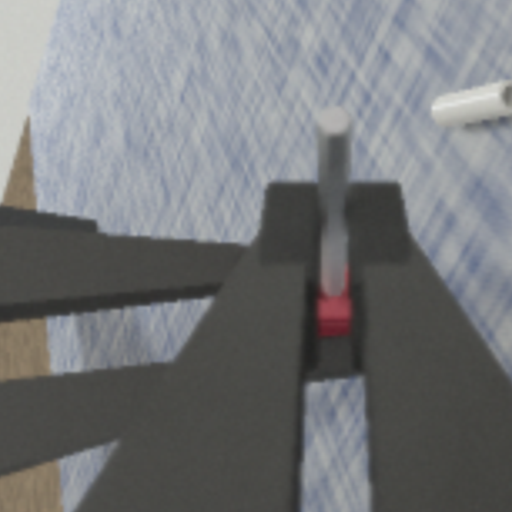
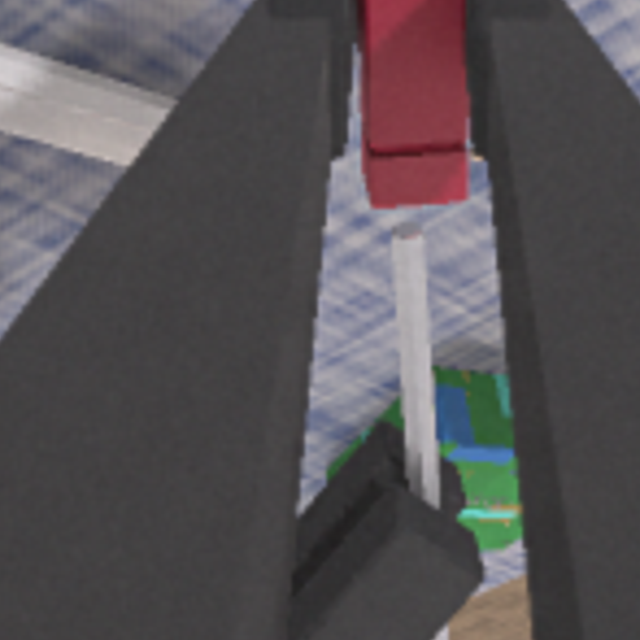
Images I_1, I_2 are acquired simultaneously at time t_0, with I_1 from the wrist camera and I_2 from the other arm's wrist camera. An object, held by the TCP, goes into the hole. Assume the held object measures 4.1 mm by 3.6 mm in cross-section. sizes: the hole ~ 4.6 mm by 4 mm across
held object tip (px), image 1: [333, 287]
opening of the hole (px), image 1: [325, 290]
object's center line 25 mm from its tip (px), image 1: [333, 247]
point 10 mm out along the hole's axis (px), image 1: [324, 278]
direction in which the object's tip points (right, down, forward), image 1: [0.00, 0.36, 0.93]
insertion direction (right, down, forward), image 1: [0.00, 0.32, 0.95]
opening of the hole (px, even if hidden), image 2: [413, 186]
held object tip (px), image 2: [407, 228]
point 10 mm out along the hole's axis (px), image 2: [415, 268]
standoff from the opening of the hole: 5.9 mm
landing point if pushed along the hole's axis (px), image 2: [406, 180]
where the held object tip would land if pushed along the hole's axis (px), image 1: [333, 293]
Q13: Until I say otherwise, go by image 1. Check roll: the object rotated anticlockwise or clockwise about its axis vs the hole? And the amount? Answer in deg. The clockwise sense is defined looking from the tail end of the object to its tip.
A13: Unclear from this view: probably between 42 deg clockwise and 6 deg clockwise. A closer look or another angle would help.
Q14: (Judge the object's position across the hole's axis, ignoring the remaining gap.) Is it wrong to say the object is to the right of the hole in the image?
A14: No
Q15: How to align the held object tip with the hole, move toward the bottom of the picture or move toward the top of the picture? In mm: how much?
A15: 0.6 mm up
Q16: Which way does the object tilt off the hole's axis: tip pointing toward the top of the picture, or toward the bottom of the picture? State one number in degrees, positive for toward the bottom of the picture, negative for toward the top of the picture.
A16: 2
